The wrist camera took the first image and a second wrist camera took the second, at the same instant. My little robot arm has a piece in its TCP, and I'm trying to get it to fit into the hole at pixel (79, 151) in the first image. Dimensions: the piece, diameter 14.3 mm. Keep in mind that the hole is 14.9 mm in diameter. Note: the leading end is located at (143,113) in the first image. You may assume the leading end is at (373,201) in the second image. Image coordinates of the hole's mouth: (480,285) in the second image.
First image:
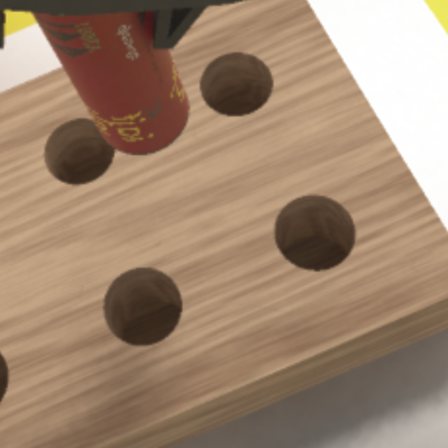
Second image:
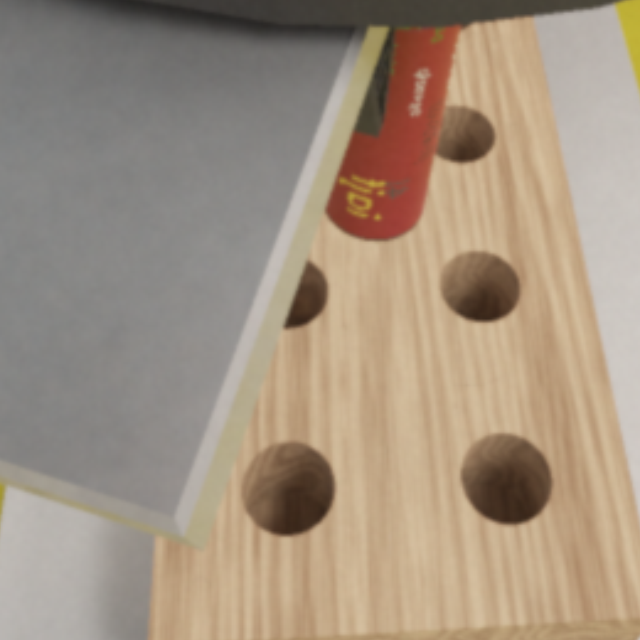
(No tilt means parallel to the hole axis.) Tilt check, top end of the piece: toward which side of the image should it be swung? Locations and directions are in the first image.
Right
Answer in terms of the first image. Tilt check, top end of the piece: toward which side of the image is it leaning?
Left
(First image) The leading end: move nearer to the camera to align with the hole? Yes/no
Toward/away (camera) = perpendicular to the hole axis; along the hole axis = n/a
No
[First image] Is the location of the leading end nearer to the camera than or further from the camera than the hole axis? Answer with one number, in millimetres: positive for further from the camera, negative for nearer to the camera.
-22.5
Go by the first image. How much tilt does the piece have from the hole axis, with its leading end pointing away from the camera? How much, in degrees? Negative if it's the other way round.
-2
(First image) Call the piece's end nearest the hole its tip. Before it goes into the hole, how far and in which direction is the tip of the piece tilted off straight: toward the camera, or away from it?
2° toward the camera
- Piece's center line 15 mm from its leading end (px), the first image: (120,65)
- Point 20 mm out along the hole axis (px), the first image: (57,107)
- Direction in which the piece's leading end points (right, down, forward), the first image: [0.27, 0.49, 0.83]
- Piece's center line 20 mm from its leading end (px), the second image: (387,103)
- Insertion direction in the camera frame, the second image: [-0.06, 0.65, 0.76]
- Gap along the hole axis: 47.2 mm
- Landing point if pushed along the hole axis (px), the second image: (359,355)
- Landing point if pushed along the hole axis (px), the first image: (179,222)
